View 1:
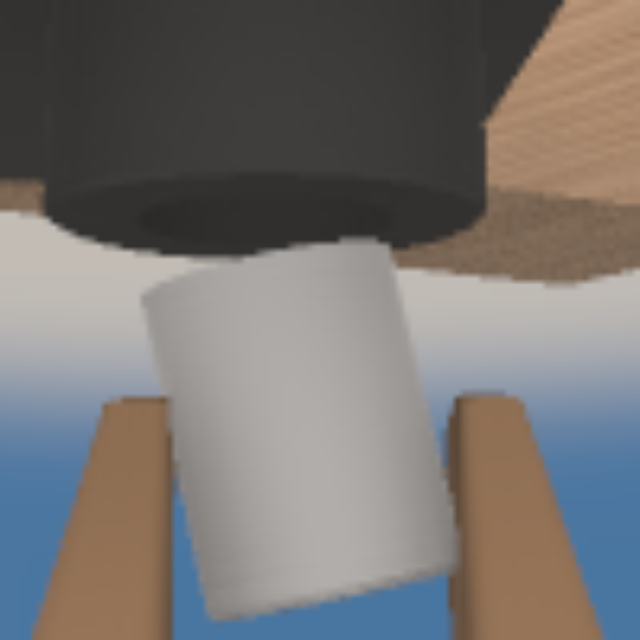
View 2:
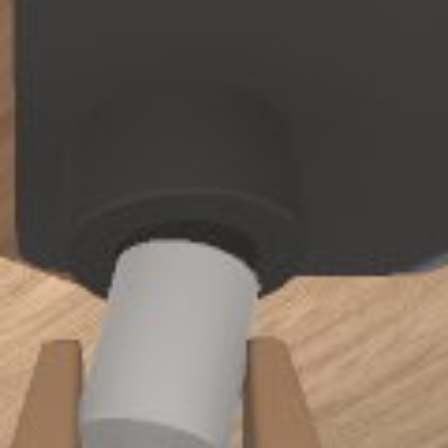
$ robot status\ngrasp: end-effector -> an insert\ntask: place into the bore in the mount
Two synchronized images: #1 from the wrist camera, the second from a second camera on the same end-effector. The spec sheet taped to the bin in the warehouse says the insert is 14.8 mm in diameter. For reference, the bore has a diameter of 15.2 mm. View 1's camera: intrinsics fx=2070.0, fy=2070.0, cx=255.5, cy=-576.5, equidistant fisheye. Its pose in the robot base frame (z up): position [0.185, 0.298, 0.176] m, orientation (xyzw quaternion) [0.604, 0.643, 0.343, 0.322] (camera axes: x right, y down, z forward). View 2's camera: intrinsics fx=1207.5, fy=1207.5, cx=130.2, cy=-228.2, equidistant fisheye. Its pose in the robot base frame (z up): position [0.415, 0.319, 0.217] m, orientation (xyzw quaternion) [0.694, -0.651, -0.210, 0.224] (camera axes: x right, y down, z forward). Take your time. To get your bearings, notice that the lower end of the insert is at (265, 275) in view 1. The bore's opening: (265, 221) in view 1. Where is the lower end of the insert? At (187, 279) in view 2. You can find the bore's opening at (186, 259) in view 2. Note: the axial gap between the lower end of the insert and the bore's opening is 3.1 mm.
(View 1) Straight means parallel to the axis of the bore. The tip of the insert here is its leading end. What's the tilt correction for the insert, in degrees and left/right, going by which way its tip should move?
12° right
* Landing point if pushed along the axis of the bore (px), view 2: (186, 254)
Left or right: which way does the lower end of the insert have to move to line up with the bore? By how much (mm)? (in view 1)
0.0 mm
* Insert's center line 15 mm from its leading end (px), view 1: (321, 520)
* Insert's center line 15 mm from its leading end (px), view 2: (159, 407)
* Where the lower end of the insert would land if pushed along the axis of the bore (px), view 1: (265, 225)
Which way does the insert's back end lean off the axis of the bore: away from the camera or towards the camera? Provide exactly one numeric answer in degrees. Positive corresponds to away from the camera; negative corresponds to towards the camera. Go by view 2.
-1
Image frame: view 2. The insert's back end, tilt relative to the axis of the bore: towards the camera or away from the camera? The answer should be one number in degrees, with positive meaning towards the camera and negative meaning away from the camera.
+1
